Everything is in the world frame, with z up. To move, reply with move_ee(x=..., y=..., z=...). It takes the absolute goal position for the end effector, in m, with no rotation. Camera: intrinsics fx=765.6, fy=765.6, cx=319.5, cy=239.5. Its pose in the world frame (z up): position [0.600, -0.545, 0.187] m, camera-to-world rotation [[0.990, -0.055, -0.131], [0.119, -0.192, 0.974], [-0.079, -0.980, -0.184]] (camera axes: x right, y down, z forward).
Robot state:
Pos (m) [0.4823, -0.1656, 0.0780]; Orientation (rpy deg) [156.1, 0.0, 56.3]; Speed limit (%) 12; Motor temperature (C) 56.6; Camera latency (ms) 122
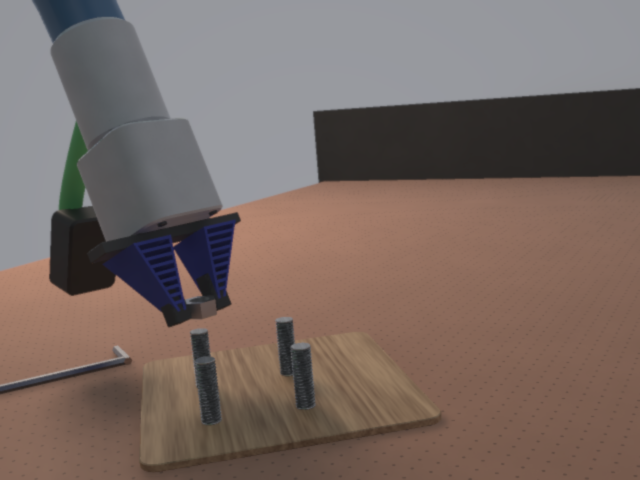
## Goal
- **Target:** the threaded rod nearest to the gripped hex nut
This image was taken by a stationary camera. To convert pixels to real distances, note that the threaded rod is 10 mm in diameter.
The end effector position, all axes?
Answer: [0.4823, -0.1656, 0.0780]
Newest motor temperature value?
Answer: 56.6 C
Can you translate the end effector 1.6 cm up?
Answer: move_ee(x=0.4823, y=-0.1656, z=0.0940)
